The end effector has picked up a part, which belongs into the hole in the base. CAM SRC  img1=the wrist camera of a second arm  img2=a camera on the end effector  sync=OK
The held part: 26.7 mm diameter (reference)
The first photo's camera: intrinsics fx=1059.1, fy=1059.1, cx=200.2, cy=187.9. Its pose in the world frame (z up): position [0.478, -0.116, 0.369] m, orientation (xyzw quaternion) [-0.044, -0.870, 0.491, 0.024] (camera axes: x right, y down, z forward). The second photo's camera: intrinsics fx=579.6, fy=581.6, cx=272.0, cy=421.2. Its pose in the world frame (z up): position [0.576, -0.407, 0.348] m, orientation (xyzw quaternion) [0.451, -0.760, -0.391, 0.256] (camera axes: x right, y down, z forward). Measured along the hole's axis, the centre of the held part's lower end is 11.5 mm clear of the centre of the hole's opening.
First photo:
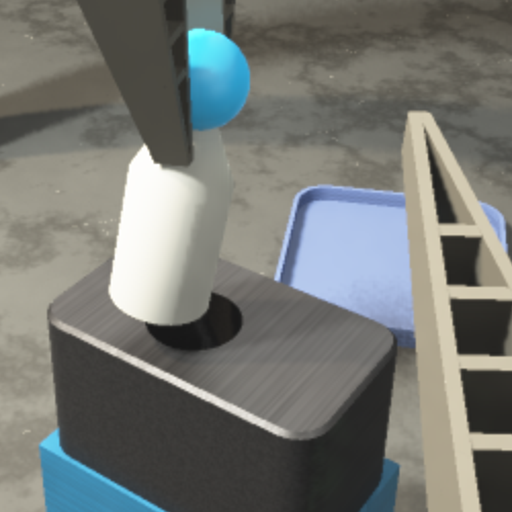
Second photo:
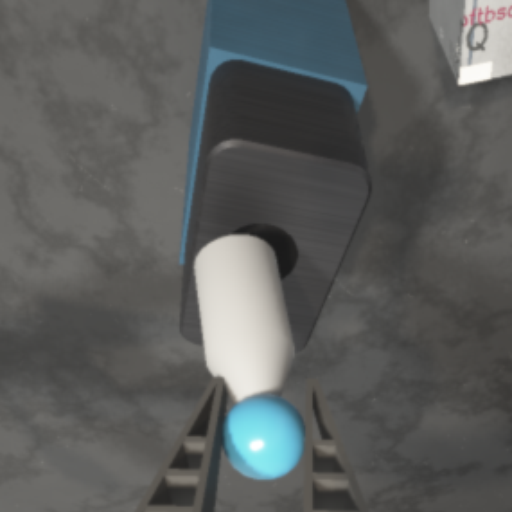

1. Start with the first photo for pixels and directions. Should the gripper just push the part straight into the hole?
No. Tilt the part's back end 10 deg left and 3 deg to the near side, pivoting on its leading end. Shift the part 0.94 cm right and 0.48 cm to the far side. Then slide it straight in.
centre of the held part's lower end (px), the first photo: (159, 296)
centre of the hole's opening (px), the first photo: (194, 319)
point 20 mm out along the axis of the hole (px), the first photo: (193, 259)
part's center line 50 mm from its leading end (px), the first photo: (191, 127)
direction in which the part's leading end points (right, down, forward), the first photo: [-0.18, 0.87, 0.46]
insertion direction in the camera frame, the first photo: [0.00, 0.86, 0.52]
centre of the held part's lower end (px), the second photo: (235, 263)
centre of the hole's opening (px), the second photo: (259, 256)
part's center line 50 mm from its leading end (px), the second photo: (257, 397)
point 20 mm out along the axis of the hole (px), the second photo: (261, 296)
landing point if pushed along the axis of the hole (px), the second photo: (235, 240)
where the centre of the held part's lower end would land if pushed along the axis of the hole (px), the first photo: (159, 330)
